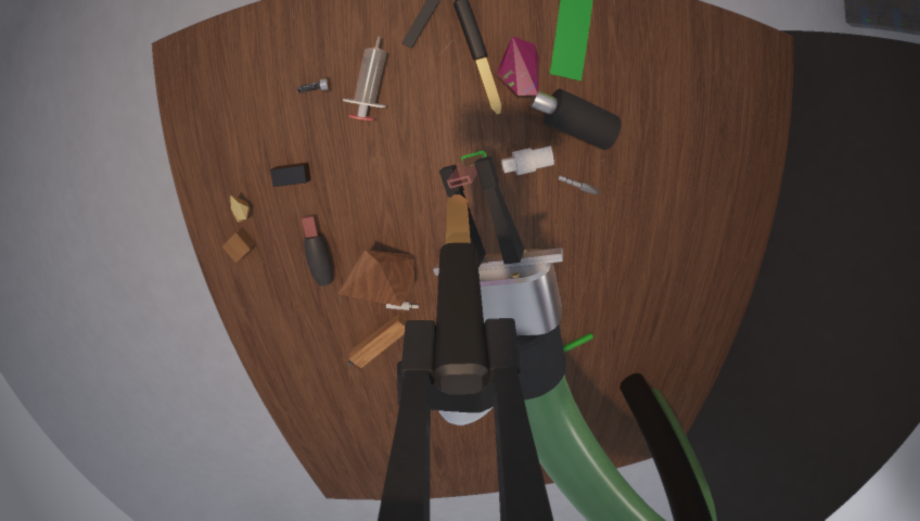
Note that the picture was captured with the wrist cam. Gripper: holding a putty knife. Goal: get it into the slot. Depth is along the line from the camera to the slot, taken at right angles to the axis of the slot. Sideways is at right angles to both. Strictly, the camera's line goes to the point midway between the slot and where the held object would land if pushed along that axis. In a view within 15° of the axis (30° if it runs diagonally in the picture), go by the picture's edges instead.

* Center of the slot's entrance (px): (458, 182)
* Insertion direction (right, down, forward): [0.27, -0.59, 0.76]
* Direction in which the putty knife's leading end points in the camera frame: [-0.02, -0.56, 0.83]
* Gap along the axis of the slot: 12 mm
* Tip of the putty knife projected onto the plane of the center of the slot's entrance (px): (462, 186)
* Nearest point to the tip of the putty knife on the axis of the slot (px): (453, 191)

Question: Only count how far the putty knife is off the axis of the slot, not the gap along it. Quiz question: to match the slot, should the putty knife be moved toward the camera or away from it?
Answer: Toward it

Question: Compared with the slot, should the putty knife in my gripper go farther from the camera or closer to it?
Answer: It should go closer to the camera.

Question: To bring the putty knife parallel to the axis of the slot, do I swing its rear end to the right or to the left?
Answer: Left

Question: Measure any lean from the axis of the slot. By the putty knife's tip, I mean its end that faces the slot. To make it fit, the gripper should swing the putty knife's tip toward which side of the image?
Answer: Right

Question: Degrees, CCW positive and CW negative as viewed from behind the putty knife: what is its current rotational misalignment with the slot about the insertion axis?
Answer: -20°

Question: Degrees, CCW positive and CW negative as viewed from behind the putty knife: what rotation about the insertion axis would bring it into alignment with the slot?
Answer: 20°

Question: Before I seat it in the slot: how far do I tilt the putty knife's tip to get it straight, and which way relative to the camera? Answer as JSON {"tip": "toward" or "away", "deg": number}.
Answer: {"tip": "toward", "deg": 12}

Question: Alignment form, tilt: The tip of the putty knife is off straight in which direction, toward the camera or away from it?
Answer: The tip is off straight by 12° away from the camera.
